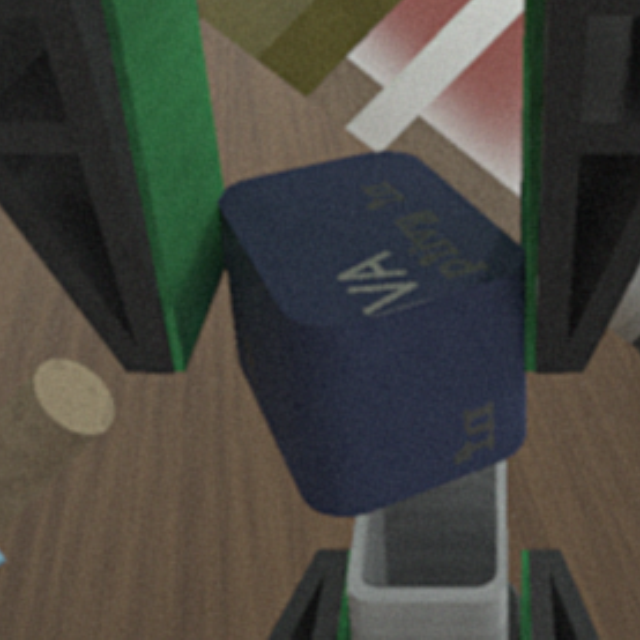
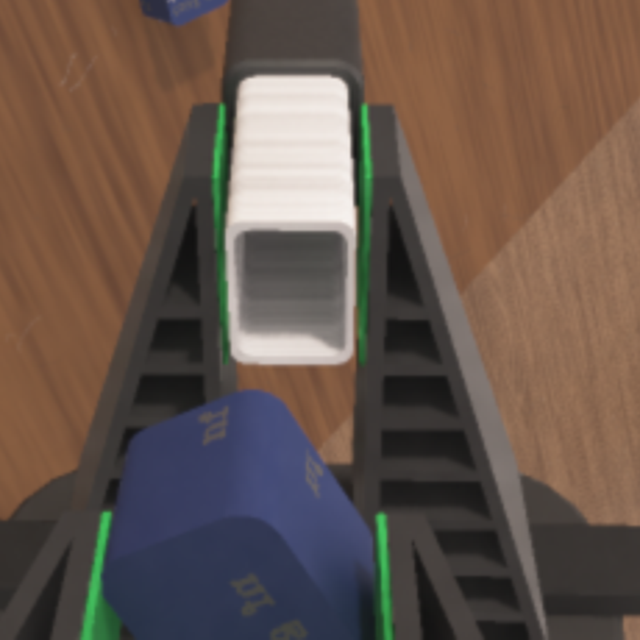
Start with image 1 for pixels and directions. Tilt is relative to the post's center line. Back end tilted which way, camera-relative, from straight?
Away from the camera.
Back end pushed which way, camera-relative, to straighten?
Toward the camera.
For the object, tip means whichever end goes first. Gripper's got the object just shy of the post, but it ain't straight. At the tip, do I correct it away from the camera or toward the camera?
Away
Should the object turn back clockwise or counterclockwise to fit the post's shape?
clockwise
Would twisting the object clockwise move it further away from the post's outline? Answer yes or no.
No
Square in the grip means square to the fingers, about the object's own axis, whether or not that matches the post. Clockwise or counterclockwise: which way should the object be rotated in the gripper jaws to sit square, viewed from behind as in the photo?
Clockwise
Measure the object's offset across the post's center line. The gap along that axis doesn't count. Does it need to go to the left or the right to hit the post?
right
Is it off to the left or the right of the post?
left
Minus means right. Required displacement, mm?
-4.1 mm
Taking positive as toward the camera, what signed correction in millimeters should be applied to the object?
-5.8 mm
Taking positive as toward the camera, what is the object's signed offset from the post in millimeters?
+5.8 mm
